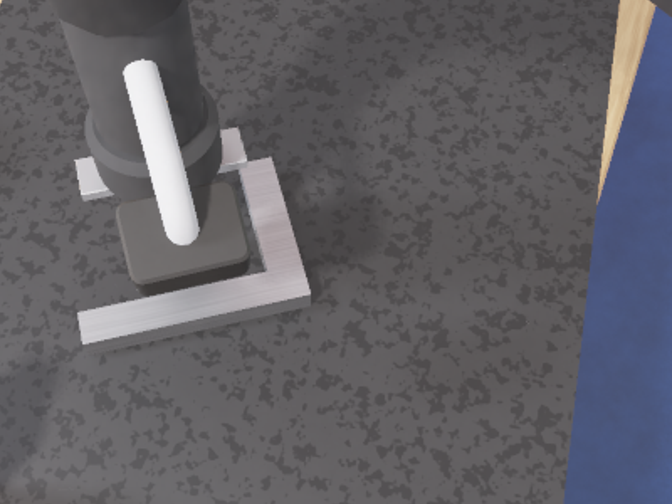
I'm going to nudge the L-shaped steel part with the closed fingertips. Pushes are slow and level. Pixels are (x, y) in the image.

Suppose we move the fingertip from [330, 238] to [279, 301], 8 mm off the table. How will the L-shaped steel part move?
It slides, and turns clockwise by about 15° (seen from above).

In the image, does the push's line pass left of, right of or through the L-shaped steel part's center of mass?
Right of it

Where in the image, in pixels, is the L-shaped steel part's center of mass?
[224, 274]
